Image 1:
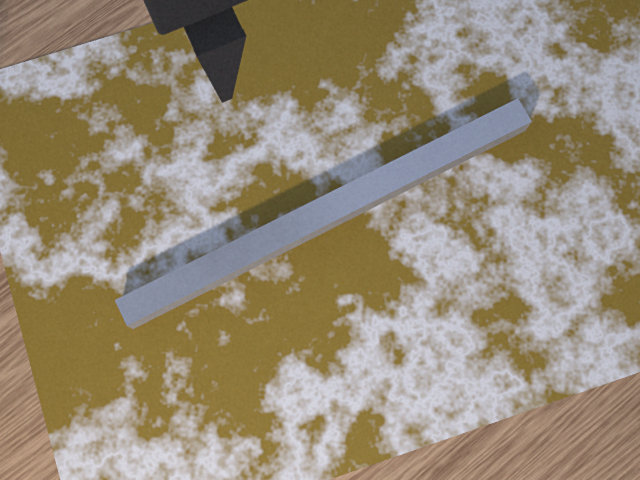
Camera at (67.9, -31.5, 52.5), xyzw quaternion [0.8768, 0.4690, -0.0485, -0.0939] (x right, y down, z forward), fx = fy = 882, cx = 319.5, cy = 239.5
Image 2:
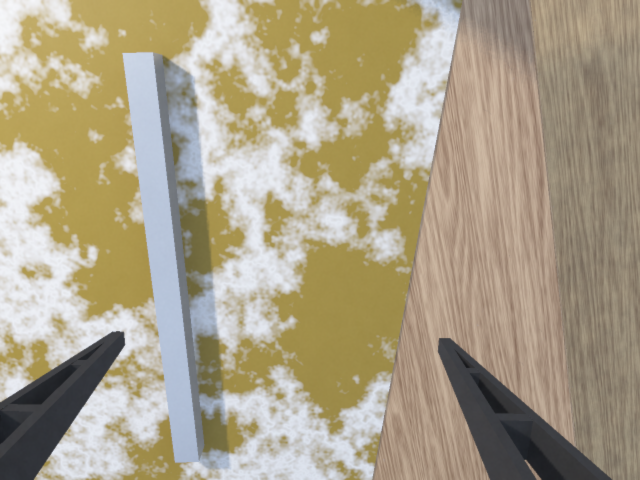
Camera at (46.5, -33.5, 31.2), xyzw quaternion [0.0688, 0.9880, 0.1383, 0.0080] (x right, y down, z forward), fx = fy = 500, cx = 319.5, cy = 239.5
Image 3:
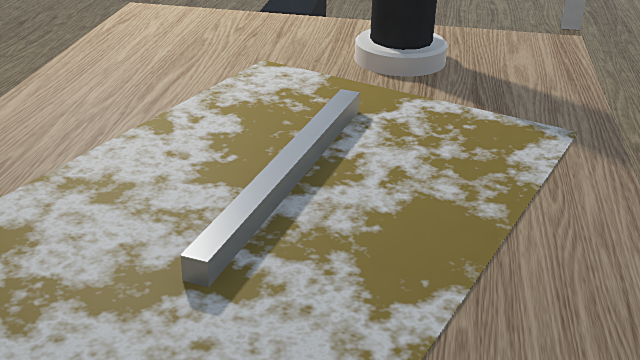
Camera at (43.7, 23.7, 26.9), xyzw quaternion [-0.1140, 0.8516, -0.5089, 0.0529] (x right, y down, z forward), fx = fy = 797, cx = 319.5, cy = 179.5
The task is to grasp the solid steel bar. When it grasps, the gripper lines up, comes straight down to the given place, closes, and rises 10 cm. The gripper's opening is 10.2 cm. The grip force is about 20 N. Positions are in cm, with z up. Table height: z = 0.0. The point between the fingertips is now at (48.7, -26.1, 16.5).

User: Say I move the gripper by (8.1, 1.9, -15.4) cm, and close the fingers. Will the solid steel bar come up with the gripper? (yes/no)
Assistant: yes
